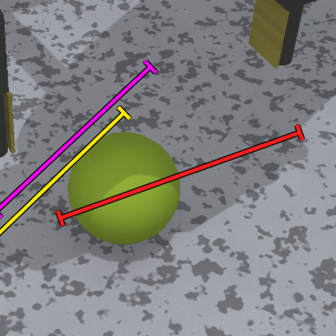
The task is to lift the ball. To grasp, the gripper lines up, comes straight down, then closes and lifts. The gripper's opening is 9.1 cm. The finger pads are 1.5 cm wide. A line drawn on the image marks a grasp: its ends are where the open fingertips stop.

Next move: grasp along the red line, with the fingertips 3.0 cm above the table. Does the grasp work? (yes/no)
no
